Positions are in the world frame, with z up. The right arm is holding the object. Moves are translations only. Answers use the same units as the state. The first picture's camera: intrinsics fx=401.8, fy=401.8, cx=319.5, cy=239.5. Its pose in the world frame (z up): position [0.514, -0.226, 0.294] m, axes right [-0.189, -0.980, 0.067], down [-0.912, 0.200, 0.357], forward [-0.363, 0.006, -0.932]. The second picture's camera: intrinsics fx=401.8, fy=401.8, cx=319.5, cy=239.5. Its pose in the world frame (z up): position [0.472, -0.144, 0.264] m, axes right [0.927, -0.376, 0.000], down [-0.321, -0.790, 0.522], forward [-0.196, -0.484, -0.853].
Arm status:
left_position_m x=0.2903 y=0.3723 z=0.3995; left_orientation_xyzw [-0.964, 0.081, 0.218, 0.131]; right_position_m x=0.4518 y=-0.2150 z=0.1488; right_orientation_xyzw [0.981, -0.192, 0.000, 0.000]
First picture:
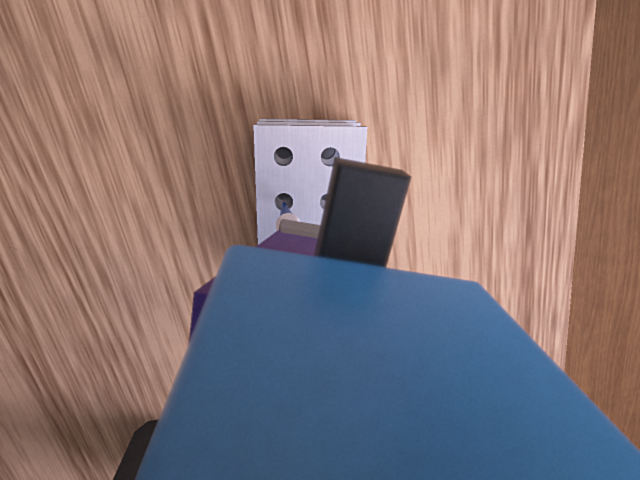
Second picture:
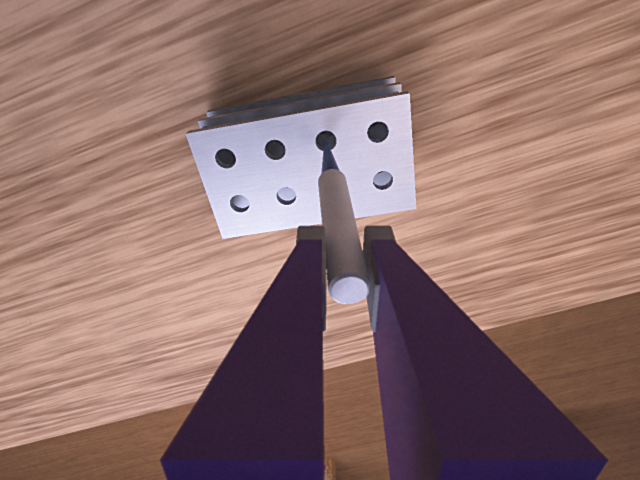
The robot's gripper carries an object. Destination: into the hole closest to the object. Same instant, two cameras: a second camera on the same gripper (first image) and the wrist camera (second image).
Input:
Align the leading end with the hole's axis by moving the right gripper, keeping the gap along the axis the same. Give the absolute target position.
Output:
x=0.4519 y=-0.2151 z=0.1488
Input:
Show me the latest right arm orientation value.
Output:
[0.981, -0.192, 0.000, 0.000]
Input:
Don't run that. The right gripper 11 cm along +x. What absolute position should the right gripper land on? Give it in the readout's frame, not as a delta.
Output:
x=0.5618 y=-0.2150 z=0.1488
